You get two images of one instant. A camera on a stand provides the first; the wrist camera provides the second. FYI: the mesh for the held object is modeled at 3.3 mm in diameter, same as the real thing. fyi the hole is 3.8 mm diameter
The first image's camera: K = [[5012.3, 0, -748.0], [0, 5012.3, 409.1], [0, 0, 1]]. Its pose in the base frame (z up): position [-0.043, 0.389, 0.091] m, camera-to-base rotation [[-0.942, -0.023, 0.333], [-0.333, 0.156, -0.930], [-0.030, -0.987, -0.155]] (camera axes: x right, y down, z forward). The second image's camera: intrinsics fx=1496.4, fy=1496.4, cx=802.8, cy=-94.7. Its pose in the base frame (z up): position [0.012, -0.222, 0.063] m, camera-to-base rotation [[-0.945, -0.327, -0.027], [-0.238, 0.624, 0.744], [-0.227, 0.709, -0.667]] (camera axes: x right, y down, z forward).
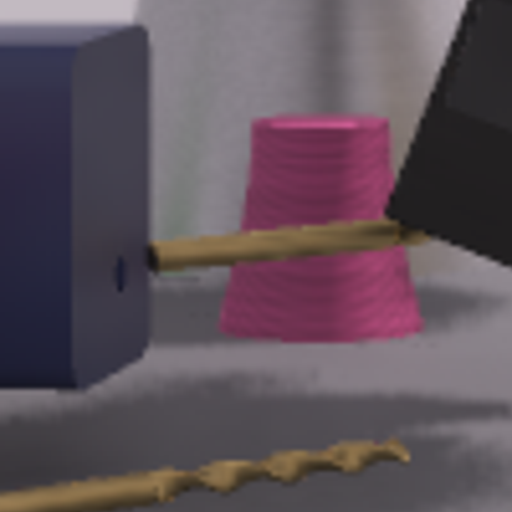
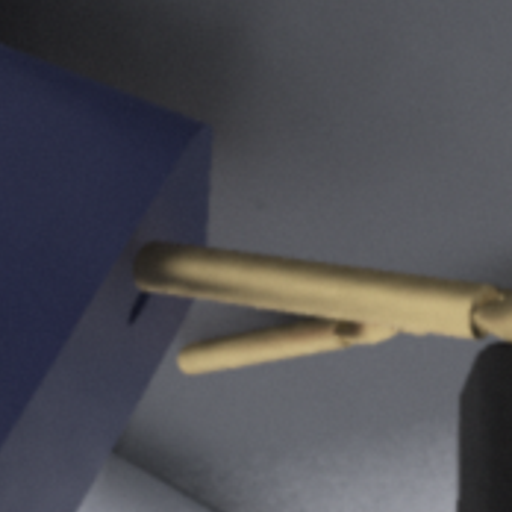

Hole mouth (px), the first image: (120, 274)
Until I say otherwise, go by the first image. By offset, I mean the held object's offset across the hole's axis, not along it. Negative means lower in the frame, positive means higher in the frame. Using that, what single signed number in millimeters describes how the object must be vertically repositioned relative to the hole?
-1.8 mm
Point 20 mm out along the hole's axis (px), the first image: (317, 279)
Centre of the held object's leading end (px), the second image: (147, 264)
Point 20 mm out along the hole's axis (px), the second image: (409, 399)
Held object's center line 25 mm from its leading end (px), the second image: (468, 309)
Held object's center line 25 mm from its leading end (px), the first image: (380, 234)
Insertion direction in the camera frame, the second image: [-0.92, -0.38, -0.09]
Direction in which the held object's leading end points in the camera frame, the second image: [-0.93, -0.02, 0.36]
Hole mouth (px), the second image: (141, 300)
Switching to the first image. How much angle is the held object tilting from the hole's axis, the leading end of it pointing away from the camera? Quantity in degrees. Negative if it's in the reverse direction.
-33
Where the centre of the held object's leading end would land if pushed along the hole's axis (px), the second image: (135, 259)
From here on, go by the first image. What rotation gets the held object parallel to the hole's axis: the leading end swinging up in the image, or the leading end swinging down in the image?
Up
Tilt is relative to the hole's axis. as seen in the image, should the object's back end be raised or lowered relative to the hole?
it should be lowered.
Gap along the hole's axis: 0.9 mm
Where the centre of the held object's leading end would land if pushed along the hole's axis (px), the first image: (141, 257)
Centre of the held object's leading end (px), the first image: (149, 257)
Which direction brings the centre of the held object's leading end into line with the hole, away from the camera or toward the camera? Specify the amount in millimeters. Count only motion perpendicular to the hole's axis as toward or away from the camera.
Toward, 8.1 mm
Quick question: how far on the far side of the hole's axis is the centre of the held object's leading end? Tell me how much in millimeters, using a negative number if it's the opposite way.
8.1
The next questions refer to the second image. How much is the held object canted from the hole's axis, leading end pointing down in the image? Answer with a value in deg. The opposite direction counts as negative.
9
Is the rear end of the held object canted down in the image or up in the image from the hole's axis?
Up
